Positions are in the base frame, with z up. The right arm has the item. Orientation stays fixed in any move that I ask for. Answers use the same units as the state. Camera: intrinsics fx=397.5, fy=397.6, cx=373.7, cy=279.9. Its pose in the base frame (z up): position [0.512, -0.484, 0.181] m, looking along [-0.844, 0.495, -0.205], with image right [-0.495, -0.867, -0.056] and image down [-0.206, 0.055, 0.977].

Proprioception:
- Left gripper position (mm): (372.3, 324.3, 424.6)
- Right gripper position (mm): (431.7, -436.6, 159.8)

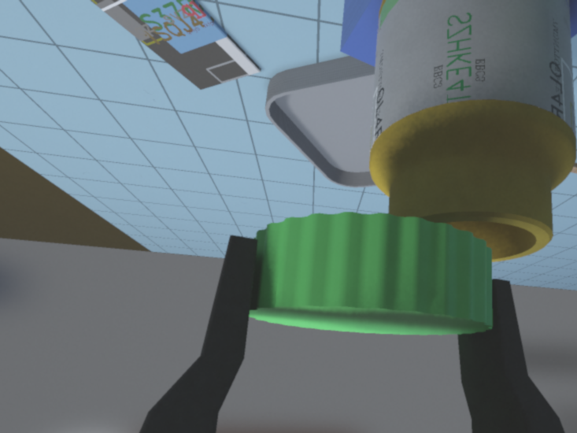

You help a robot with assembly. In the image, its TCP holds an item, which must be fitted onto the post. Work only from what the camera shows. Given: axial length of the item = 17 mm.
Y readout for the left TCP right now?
324.3
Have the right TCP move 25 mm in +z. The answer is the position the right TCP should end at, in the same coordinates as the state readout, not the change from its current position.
(431.7, -436.6, 184.8)
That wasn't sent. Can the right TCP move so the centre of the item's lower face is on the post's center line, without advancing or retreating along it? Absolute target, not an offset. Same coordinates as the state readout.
(393.1, -448.2, 159.8)
